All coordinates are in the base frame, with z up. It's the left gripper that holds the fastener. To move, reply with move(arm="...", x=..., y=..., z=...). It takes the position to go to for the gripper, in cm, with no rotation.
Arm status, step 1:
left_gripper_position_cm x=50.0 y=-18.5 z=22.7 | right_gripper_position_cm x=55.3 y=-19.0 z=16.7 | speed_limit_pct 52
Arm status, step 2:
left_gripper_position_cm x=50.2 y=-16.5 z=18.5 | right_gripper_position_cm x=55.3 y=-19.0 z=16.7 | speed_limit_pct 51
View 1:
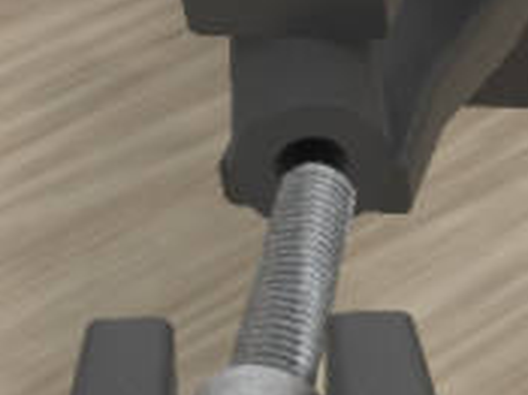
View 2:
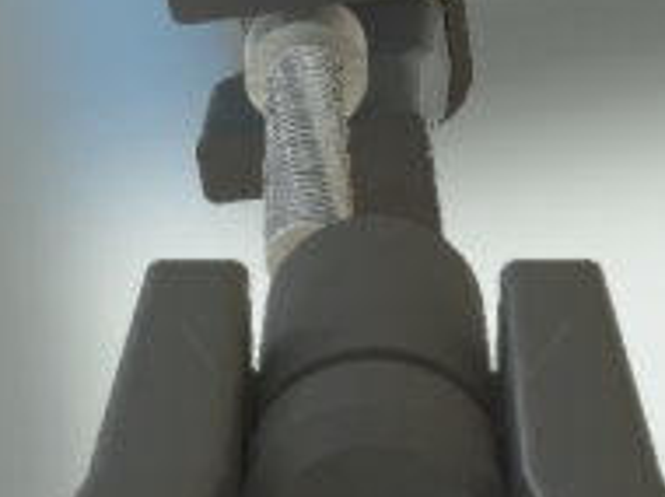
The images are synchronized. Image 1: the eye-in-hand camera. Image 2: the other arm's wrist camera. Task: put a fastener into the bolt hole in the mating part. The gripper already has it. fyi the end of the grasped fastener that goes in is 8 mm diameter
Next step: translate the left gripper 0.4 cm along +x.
move(arm="left", x=50.6, y=-16.5, z=18.5)
